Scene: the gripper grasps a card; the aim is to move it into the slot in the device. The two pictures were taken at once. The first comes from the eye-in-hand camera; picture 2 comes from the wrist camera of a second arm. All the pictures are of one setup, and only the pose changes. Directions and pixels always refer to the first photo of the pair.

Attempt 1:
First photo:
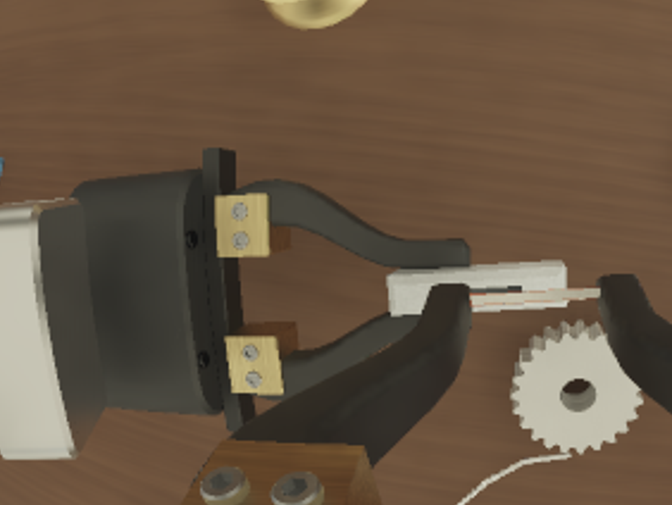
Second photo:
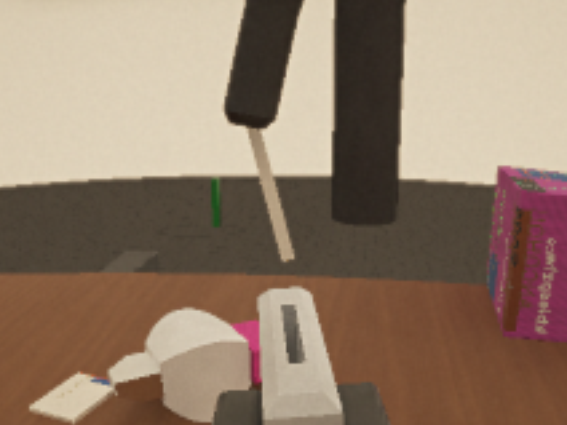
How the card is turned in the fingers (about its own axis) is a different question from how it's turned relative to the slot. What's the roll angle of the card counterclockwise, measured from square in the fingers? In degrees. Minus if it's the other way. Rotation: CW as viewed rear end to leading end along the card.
0

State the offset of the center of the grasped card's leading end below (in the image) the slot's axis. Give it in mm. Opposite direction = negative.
-0.5

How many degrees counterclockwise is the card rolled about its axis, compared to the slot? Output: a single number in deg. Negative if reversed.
0

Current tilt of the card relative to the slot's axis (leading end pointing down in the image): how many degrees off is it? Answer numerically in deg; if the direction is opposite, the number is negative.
11

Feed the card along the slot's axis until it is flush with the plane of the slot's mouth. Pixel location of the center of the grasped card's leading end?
(527, 291)

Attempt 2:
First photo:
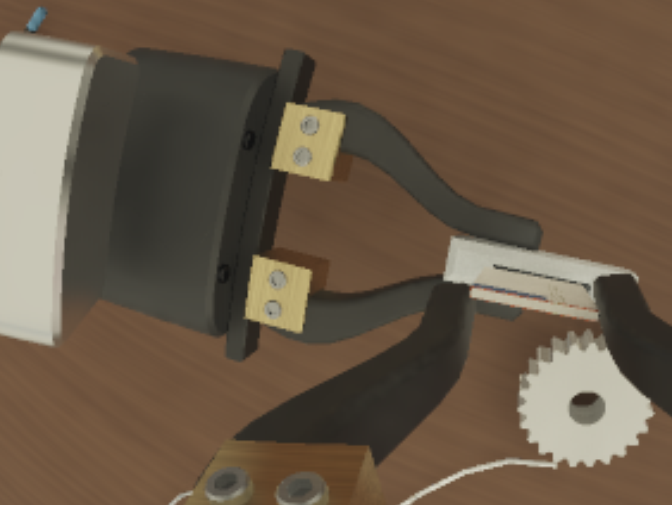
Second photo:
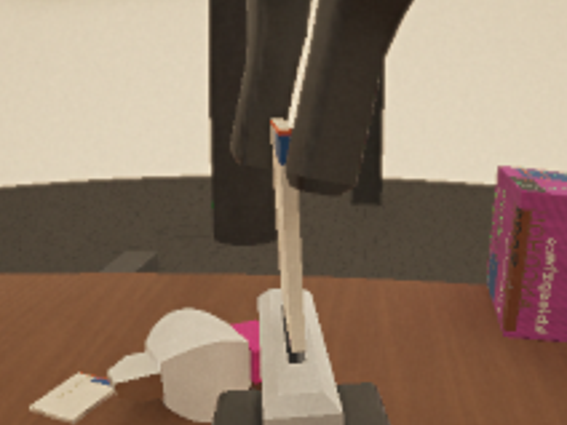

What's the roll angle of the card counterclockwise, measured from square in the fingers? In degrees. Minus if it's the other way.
-14

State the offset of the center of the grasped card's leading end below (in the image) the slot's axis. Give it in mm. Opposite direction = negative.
-0.3

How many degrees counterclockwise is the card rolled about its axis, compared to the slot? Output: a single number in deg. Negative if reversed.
1

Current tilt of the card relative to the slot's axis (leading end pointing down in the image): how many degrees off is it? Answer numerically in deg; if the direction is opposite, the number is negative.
0

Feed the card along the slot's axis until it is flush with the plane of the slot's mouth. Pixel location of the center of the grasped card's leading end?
(533, 278)
